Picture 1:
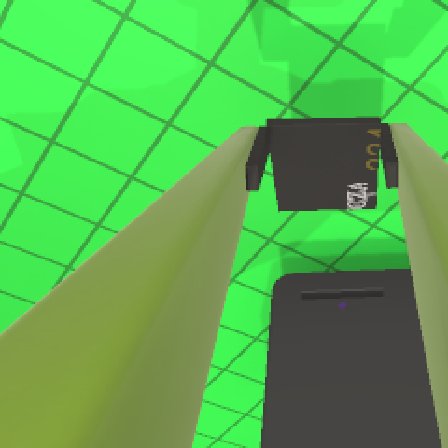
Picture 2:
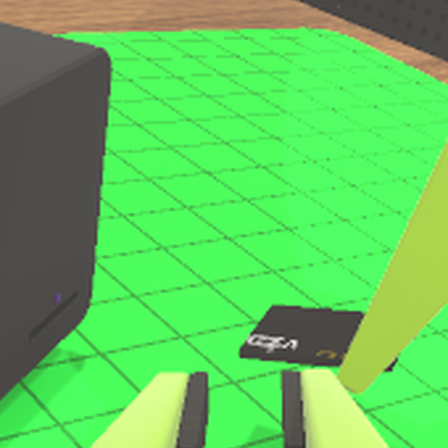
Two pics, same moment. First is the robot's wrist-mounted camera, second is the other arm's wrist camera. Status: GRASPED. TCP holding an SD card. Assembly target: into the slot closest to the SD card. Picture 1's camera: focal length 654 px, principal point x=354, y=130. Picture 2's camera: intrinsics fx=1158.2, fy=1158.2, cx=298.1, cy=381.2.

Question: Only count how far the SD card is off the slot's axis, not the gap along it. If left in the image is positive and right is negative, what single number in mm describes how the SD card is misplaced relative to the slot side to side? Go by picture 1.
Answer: +3.1 mm

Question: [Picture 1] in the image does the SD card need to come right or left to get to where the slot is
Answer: right

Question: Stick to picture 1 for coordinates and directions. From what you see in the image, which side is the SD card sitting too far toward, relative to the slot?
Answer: The left

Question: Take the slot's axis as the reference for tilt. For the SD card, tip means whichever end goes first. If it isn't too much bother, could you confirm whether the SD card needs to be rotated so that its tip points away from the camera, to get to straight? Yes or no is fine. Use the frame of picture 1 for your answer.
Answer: No

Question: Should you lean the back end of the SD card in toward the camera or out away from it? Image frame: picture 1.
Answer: away

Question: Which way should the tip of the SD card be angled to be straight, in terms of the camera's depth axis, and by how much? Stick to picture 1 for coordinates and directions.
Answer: Toward the camera, 12°

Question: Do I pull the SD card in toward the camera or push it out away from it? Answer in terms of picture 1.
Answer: Push it out away from the camera, 8.8 mm.

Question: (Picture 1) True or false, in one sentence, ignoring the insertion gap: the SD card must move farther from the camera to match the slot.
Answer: True, it must move farther from the camera.
